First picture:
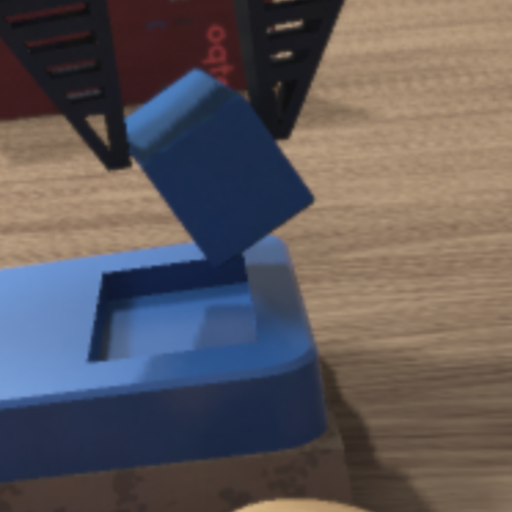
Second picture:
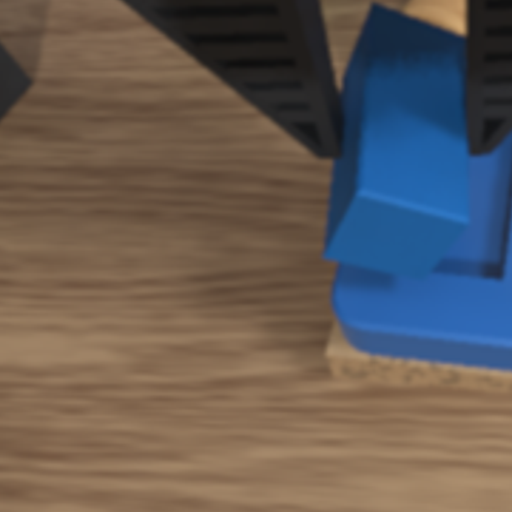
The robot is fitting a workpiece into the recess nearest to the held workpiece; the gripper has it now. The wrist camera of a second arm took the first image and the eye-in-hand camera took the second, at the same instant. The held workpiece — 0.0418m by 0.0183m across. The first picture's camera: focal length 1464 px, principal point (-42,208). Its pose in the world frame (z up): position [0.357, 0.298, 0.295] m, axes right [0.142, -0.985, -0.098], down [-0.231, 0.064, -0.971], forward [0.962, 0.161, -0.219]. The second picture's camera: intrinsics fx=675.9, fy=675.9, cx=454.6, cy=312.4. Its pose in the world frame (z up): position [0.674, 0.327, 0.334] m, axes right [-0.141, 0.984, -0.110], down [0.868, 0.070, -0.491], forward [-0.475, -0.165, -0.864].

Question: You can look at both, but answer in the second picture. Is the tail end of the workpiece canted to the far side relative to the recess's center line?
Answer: no
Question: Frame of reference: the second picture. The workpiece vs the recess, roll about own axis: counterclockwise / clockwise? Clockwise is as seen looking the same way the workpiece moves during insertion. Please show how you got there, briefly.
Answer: Across its leading end, its midline runs from (335,164) to (421,188)
Matched to the recess, that would run from (336,158) to (421,193)
So it's rolled about 9° counterclockwise
Answer: counterclockwise
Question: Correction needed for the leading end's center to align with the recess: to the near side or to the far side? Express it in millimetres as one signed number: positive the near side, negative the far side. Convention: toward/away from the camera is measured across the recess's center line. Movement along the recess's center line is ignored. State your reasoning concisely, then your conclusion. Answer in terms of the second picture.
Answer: The second picture: leading end at (379,176), recess at (456,176)
The first picture: leading end at (241,210), recess at (172,303)
Let g be the gap along the axis, d the offset away from the second picture's camera, and s the offset to the right in the second picture
s ≈ -15.2 mm
In the second picture it looks 0.5 mm out along the axis: 0.65 g + 0.76 d + 0.06 s = 0.5
In the first picture it looks 13.3 mm out along the axis: 0.96 g - 0.28 d - 0.06 s = 13.3
Solving: g = 10.8 mm, d = -7.3 mm
Answer: -7.3
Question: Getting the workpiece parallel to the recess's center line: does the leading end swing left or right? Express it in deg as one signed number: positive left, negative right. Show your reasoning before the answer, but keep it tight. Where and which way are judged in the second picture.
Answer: Leading end at (379,176)
20 mm back along its center line: (418,105)
If it were straight, that would be at (364,95)
The difference has a component of 52.9 px right
At about 6.13 px/mm, that's 52.9 / 6.13 = 8.6 mm
Its tail end leans asin(8.6 / 20) = 25° that way, so its leading end points left
Answer: -25
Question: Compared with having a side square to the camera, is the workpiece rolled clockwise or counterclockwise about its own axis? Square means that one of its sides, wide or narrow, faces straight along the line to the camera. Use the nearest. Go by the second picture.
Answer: counterclockwise
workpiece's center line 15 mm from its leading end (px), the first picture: (189,137)
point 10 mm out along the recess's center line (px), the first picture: (162,243)
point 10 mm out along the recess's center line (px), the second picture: (455,142)
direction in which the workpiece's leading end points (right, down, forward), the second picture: [-0.41, 0.42, 0.81]
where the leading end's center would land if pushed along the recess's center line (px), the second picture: (386,211)
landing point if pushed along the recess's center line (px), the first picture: (250,273)
